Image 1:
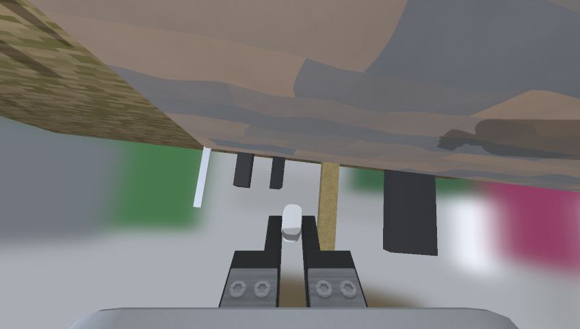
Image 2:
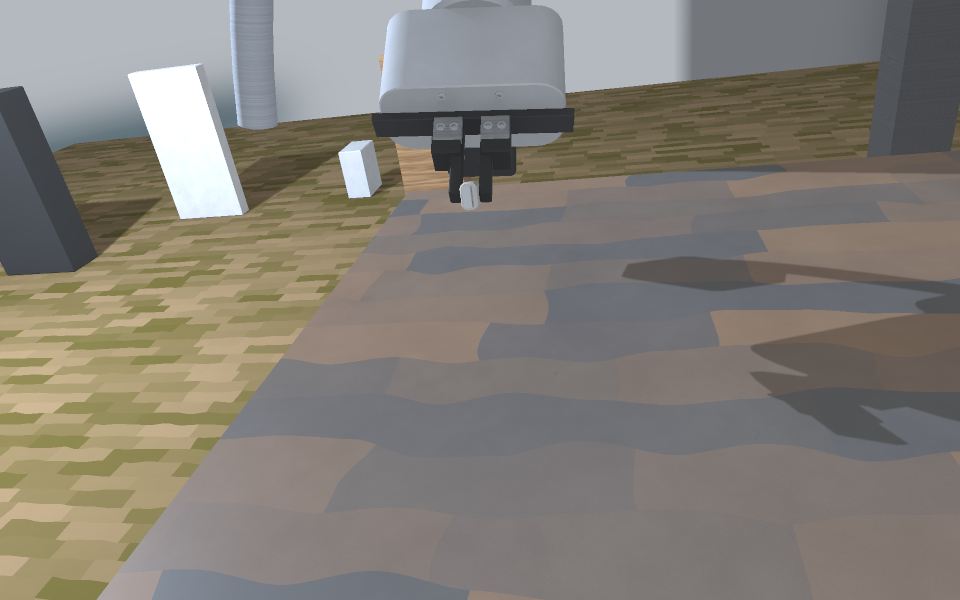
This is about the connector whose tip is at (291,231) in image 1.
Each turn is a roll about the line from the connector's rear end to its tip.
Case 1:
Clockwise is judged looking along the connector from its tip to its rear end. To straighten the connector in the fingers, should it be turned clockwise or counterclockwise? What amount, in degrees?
6° clockwise
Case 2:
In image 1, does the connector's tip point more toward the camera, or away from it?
Away
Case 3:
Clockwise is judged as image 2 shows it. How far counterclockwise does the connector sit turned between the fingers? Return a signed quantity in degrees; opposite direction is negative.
6
